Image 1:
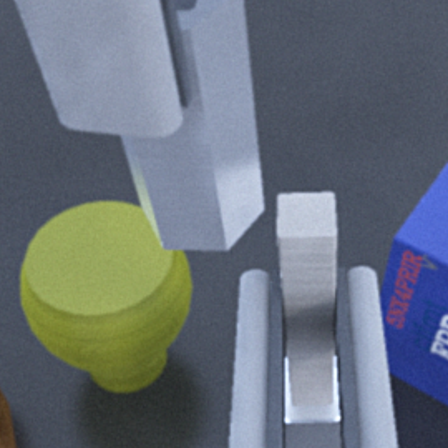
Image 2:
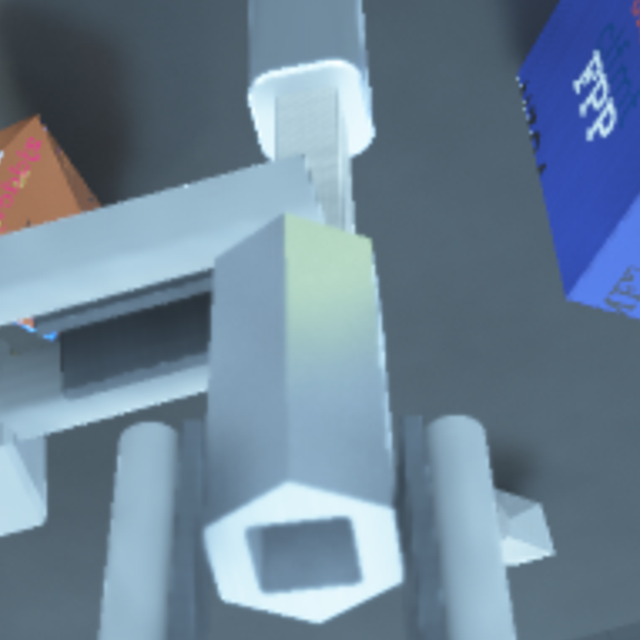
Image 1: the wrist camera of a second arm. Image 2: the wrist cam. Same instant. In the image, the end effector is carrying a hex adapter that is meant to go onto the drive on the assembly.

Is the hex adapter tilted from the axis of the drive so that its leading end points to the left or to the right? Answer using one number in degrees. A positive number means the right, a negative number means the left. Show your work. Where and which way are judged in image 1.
Leading end at [202, 209]
10 mm back along its center line: [194, 165]
If it were straight, that would be at [194, 165]
The difference has a component of 0.0 px to the left
At about 6.63 px/mm, that's 0.0 / 6.63 = 0.0 mm
Its back end leans asin(0.0 / 10) = 0° that way
So: 0

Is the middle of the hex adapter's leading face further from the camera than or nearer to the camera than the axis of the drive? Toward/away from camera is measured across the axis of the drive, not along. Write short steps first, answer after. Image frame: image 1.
Image 1: leading end at [202, 209], drive at [306, 214]
Image 2: leading end at [298, 282], drive at [321, 385]
Let g be the gap along the axis, d the offset away from image 1's camera, and s the offset to the right in image 1
s ≈ -16.7 mm
In image 1 it looks 1.3 mm out along the axis: 0.66 g + 0.74 d + 0.08 s = 1.3
In image 2 it looks -11.6 mm out along the axis: 0.68 g - 0.2 d + 0.7 s = -11.6
Solving: g = 0.9 mm, d = 2.7 mm
So: further

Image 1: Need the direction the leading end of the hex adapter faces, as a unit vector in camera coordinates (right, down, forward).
[0.01, 0.62, 0.79]

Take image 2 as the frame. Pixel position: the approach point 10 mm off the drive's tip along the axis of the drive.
[323, 444]

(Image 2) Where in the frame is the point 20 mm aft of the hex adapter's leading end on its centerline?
[301, 406]

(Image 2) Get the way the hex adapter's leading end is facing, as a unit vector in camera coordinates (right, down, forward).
[-0.02, -0.68, 0.73]

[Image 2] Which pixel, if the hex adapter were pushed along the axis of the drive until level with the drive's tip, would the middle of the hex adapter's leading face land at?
[298, 277]

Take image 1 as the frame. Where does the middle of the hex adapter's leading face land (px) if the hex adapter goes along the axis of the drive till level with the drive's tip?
[203, 213]
